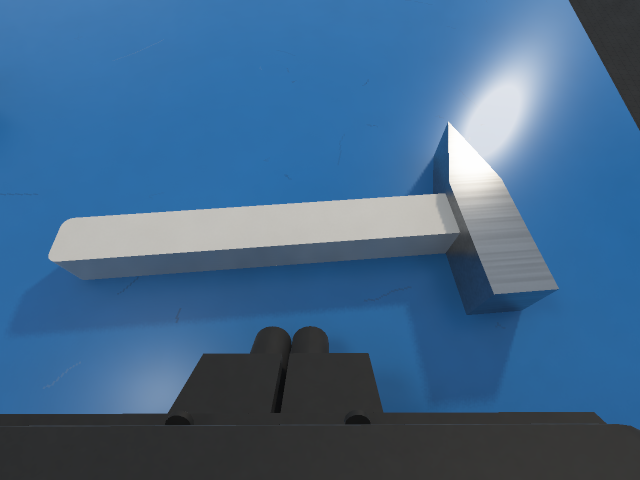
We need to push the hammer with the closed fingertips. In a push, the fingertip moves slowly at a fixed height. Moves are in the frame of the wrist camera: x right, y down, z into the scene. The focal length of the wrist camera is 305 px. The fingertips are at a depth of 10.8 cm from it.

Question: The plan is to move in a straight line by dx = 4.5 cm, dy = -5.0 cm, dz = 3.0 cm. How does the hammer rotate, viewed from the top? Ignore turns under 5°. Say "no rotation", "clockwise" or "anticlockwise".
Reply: clockwise

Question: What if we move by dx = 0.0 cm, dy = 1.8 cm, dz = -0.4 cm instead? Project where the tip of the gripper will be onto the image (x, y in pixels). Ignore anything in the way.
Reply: (291, 398)

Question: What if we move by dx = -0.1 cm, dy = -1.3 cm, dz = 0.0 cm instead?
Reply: (289, 304)

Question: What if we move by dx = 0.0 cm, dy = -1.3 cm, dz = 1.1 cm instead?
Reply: (294, 300)

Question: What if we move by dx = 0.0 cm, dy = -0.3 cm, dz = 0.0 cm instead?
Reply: (292, 334)
